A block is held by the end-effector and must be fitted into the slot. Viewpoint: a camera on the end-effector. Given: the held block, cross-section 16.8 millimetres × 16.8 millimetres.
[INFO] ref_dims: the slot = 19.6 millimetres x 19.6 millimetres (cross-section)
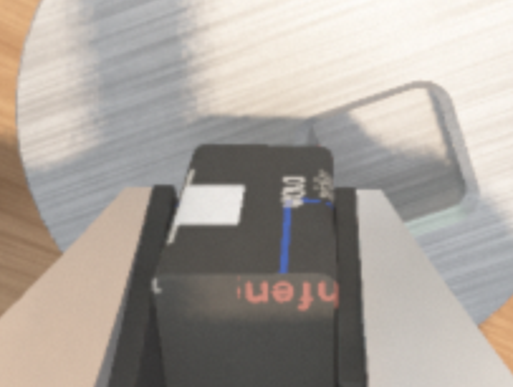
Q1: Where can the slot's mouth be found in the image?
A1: (389, 171)
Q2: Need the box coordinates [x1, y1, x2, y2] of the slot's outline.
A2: [299, 86, 473, 247]
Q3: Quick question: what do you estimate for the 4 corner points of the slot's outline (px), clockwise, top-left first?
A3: (299, 132), (434, 86), (473, 206), (349, 247)
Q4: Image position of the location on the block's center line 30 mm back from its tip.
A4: (248, 349)
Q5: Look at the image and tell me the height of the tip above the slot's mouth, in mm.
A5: 13.0 mm
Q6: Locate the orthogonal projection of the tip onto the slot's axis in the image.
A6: (396, 213)
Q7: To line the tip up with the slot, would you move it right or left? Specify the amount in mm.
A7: Right, 16.6 mm
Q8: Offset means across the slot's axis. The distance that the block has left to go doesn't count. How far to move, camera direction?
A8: 1.5 mm away from the camera.
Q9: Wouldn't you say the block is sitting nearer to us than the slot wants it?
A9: Yes
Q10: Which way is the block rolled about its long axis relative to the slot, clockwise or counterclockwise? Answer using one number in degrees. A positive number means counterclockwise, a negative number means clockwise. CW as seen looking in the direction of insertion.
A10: -21
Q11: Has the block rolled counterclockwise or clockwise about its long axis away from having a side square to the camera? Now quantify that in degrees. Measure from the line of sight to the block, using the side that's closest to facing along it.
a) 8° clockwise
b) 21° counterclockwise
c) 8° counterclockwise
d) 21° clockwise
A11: c
